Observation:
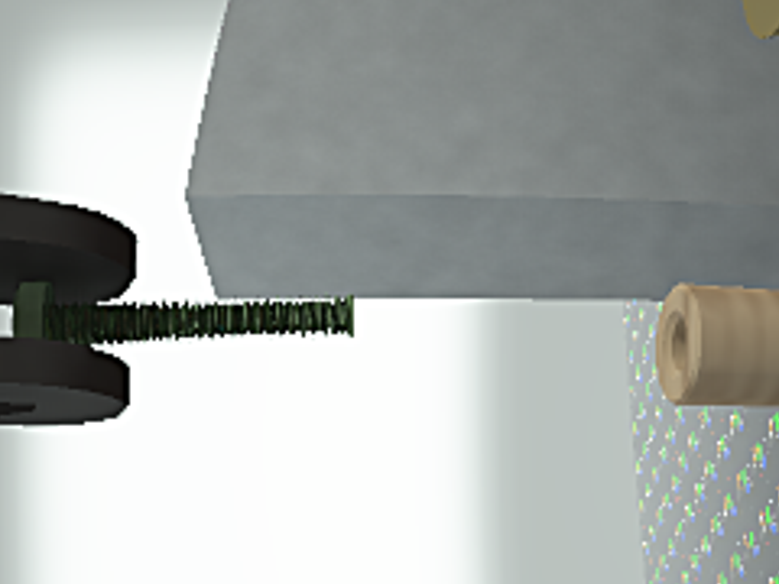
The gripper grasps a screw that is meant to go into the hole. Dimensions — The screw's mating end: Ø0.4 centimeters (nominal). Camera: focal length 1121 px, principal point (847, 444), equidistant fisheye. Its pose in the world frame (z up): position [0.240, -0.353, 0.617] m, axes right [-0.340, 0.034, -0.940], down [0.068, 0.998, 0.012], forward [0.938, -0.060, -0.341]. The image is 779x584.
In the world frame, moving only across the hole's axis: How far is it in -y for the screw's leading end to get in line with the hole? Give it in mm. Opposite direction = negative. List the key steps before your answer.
Move down in the image ≈ 1.6 mm, along [0.17, 0.99, 0.03]
Move away from the camera ≈ -2.9 mm, along [0.97, -0.17, 0.17]
y: 1.6 × 0.99 + -2.9 × -0.17 = 2.1 mm
Final answer: -2.1
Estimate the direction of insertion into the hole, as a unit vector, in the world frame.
[0.17, 0.00, -0.99]
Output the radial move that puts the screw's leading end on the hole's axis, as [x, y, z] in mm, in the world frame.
[-2.5, 2.0, -0.4]
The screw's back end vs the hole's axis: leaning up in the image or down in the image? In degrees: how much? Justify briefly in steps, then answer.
Leading end at (353, 316)
20 mm back along its center line: (129, 323)
If it were straight, that would be at (130, 312)
The difference has a component of 10.9 px down in the image
At about 11.93 px/mm, that's 10.9 / 11.93 = 0.9 mm
Its back end leans asin(0.9 / 20) = 3° that way, so its leading end points up in the image
Final answer: 3° down
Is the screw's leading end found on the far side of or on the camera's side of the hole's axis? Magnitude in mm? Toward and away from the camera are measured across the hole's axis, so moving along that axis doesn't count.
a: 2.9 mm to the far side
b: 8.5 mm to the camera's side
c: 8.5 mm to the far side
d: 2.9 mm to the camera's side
a
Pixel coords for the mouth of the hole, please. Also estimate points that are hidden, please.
(674, 344)
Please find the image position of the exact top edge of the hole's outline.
(675, 317)
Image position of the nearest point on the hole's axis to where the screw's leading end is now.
(355, 334)
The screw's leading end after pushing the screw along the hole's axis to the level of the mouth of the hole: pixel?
(664, 327)
